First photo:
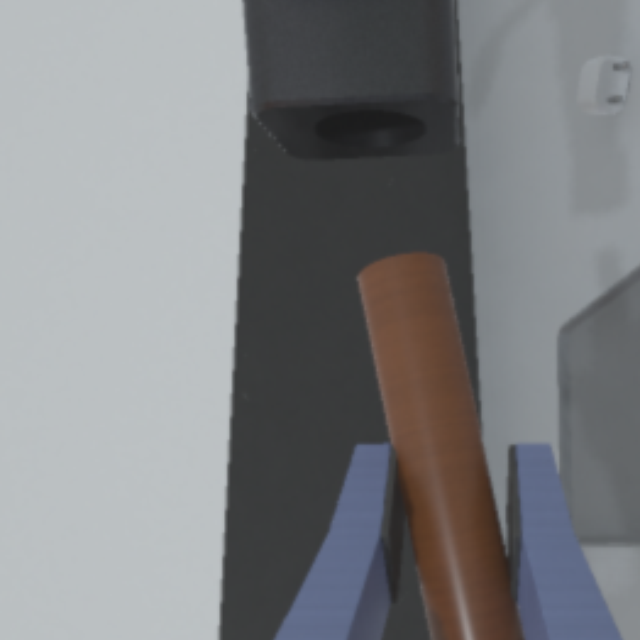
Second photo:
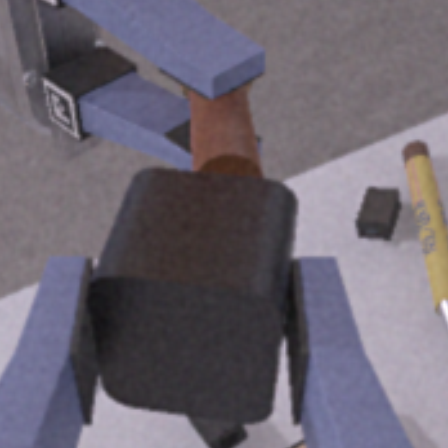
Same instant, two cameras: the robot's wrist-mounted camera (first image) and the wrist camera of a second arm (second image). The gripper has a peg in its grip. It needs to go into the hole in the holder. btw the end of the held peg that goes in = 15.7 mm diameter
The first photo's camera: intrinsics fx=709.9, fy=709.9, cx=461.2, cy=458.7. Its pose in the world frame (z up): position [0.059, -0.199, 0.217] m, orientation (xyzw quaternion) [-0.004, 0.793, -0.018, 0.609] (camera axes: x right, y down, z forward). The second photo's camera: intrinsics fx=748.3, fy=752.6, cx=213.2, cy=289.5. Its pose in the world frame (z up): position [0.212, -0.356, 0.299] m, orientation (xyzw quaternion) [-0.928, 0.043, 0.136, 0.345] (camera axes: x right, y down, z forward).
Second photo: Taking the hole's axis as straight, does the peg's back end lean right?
no
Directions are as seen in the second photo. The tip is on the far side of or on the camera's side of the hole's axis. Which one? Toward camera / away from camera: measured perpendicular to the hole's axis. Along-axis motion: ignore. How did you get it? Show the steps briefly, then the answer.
The second photo: tip at x=229, y=187, hole at x=205, y=247
The first photo: tip at x=401, y=271, hole at x=371, y=130
Let g be the gap along the axis, d the offset away from the second photo's camera, and s the offset to the right in the second photo
s ≈ 1.5 mm
In the second photo it looks 13.6 mm out along the axis: 0.69 g - 0.73 d + 0.01 s = 13.6
In the first photo it looks 4.0 mm across the axis (right is positive): 0.95 d + 0.31 s = 4.0
Solving: g = 23.6 mm, d = 3.7 mm
Answer: far side
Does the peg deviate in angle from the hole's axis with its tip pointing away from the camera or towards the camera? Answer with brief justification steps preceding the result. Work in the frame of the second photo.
Tip at x=229, y=187
30 mm back along its center line: x=222, y=129
If it were straight, that would be at x=248, y=111
The difference has a component of 21.6 px away from the camera
At about 3.51 px/mm, that's 21.6 / 3.51 = 6.2 mm
Its back end leans asin(6.2 / 30) = 12° that way, so its tip points towards the camera
Answer: towards
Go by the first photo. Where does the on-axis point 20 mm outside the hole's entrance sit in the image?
x=377, y=249
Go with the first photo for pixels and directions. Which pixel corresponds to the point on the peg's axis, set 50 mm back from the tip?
x=459, y=549
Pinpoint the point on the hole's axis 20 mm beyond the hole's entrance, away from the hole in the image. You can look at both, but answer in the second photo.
x=222, y=183
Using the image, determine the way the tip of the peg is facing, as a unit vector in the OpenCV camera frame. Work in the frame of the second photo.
[0.04, 0.58, -0.81]
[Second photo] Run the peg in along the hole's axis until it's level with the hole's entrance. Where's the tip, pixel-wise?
x=209, y=263
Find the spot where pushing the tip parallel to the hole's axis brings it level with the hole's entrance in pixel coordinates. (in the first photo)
x=394, y=130
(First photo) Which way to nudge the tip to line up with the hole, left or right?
left
